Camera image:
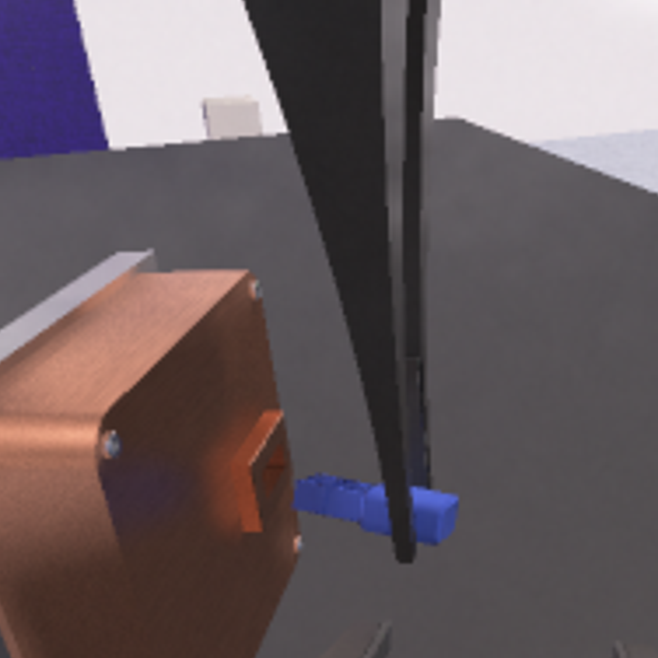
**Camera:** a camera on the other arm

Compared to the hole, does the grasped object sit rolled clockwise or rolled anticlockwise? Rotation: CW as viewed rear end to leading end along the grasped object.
clockwise
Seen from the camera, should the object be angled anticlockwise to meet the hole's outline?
Yes
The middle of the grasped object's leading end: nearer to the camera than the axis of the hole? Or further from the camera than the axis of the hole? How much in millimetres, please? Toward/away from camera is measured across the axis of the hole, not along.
Can't tell exactly from this view: somewhere between 16.0 mm nearer and 4.0 mm nearer. A closer look or another angle would help.
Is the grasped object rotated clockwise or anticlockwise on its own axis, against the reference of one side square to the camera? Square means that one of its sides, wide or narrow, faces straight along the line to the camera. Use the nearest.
anticlockwise
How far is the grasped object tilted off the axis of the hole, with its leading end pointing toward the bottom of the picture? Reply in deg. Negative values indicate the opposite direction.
-10
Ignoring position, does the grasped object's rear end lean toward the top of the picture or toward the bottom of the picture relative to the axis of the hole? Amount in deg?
down, 10°
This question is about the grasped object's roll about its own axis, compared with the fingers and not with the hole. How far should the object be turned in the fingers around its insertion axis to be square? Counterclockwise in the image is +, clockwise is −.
23°
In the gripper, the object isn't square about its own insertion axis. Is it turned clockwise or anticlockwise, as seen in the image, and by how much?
clockwise, 23°
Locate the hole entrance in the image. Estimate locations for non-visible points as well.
(274, 470)
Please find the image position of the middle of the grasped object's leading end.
(305, 490)
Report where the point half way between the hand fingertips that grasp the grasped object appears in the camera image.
(415, 526)
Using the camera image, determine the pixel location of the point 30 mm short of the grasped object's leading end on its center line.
(418, 514)
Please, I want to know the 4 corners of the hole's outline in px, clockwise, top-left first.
(281, 440), (285, 466), (266, 500), (261, 473)
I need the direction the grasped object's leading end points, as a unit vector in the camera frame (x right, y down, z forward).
[-0.97, -0.20, 0.14]
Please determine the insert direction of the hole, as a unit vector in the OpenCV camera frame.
[-0.99, -0.02, 0.10]
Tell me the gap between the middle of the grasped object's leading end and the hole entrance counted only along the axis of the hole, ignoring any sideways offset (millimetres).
10.8 mm
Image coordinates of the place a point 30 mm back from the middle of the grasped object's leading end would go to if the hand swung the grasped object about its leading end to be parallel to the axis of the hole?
(421, 492)
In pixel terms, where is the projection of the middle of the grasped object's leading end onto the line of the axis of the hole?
(313, 470)
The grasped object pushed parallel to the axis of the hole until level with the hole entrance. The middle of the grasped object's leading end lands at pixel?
(264, 489)
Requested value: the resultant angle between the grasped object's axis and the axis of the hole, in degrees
11°
